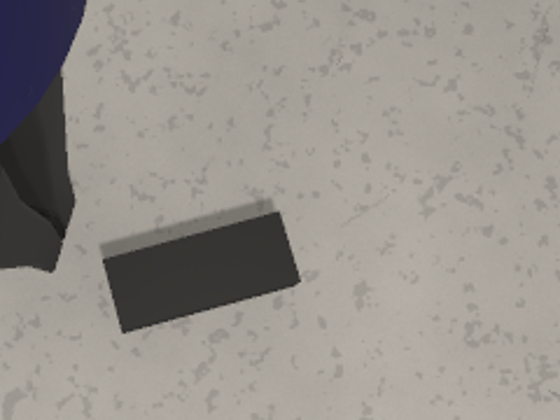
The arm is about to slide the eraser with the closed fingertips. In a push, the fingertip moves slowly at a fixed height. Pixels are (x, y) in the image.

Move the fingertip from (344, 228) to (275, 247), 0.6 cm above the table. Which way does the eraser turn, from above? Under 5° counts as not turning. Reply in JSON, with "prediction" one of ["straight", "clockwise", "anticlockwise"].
{"prediction": "straight"}
